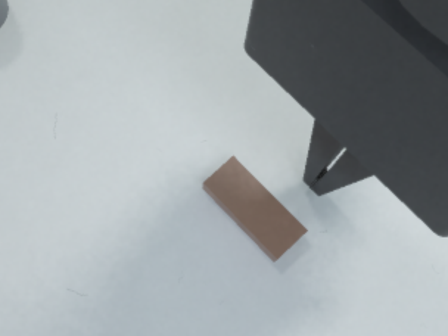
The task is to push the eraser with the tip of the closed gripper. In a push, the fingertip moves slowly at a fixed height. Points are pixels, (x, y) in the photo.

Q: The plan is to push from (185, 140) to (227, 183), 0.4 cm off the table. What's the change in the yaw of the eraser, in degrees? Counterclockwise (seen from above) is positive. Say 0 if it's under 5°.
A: 0
